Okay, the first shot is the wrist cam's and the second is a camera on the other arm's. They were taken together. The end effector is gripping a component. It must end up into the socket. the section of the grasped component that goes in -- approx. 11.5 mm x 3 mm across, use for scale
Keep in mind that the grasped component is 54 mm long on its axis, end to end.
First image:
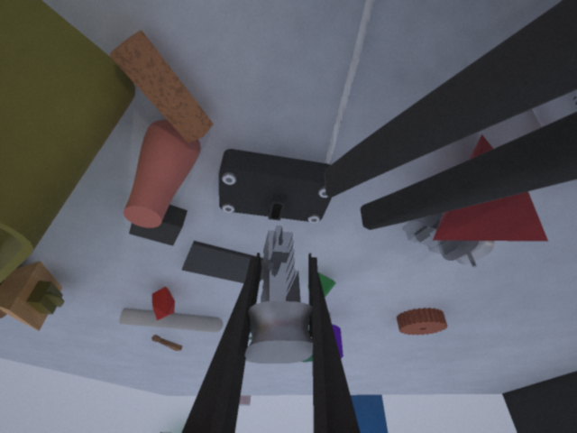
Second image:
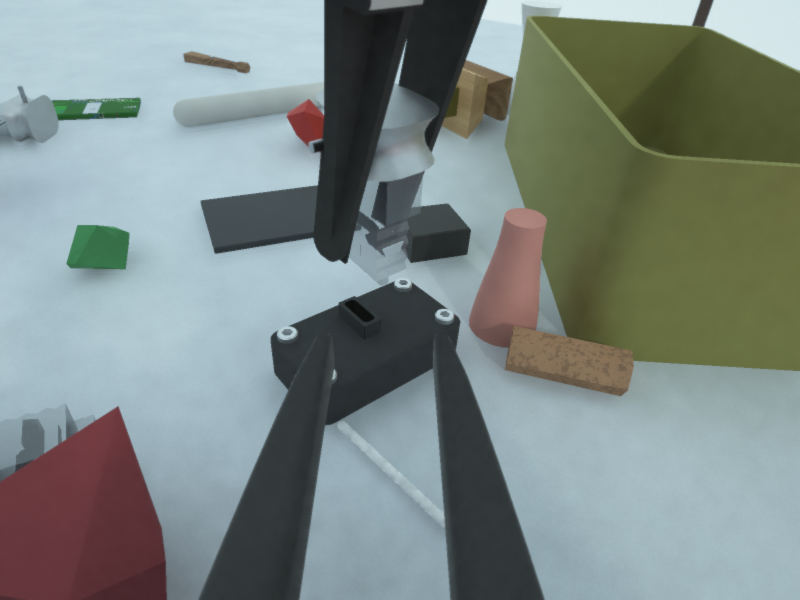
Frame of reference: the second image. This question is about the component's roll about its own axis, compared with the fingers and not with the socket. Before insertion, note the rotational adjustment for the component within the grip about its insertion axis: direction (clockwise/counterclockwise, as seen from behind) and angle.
Counterclockwise, 14°
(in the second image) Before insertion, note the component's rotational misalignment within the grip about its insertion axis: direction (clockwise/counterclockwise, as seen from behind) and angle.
Clockwise, 14°
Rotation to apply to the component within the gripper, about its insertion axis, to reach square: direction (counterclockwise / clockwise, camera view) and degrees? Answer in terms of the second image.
counterclockwise, 14°
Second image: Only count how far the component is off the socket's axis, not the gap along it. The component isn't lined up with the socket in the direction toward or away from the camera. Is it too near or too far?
Too near
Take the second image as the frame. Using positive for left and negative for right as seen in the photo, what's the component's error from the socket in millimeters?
-5 mm
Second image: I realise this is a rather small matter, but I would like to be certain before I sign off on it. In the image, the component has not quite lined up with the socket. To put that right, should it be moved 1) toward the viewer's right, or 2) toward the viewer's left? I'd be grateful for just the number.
2
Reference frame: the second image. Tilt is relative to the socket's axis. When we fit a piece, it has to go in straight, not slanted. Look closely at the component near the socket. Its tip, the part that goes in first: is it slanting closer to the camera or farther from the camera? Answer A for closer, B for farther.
B
